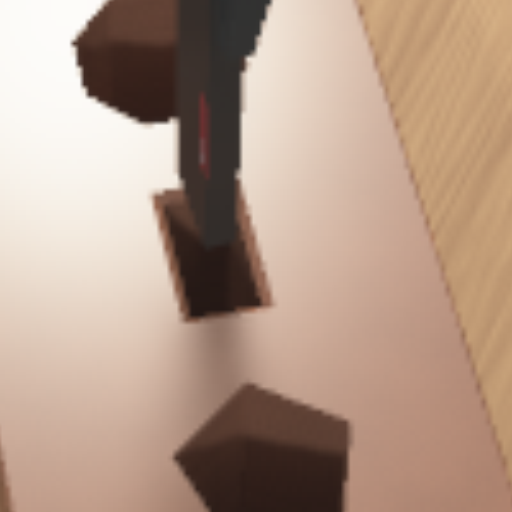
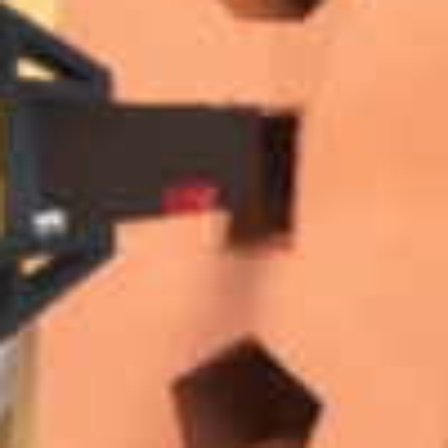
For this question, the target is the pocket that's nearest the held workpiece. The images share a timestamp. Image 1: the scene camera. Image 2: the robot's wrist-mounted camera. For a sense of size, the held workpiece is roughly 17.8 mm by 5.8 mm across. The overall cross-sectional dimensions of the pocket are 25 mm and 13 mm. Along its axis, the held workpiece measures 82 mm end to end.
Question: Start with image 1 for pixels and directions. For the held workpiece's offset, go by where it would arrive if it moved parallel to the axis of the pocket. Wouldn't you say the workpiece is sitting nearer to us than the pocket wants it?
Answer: No
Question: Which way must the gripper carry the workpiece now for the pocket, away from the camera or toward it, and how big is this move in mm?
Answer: Toward the camera, 4.7 mm.
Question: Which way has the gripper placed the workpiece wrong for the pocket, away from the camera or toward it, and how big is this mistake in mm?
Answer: Away from the camera, 4.7 mm.
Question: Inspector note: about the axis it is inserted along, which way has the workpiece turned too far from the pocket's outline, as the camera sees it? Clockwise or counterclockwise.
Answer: counterclockwise
